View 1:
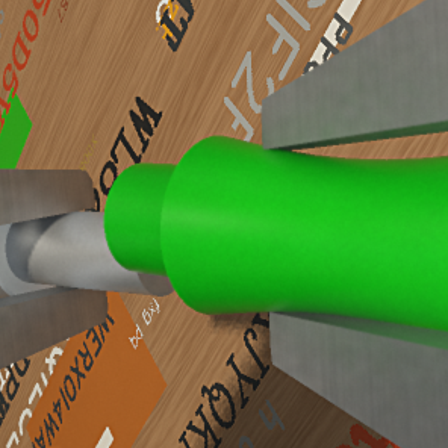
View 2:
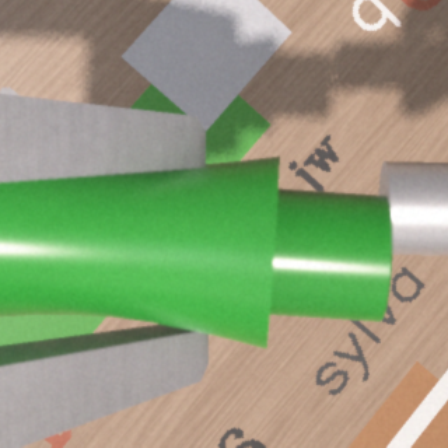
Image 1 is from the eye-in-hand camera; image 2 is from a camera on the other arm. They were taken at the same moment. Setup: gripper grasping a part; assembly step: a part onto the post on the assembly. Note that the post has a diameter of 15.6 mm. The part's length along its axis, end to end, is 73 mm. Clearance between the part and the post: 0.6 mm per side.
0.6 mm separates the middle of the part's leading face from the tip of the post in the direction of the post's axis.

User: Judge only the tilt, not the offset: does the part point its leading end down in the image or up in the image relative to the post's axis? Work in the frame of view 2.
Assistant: down

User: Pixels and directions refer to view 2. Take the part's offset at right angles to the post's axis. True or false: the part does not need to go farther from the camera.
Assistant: False

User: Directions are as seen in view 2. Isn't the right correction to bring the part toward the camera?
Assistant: No

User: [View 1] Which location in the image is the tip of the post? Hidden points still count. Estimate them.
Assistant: (162, 254)

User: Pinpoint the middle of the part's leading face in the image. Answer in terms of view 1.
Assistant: (140, 217)

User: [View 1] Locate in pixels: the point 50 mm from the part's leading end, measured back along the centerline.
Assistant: (396, 241)

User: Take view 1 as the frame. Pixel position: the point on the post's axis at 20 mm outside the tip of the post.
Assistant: (250, 260)

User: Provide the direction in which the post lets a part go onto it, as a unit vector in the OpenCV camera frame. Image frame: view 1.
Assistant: [-0.69, 0.06, 0.72]

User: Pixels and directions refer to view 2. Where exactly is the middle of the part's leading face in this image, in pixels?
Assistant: (383, 258)

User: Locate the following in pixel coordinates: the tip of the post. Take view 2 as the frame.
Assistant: (383, 207)

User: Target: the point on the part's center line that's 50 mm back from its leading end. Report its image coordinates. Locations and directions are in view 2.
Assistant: (71, 237)

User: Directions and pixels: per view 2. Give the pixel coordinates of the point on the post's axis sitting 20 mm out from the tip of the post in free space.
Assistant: (264, 205)

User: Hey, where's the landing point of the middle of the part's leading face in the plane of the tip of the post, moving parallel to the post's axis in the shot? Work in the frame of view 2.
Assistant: (387, 258)

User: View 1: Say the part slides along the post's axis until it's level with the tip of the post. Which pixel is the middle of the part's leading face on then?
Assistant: (137, 217)
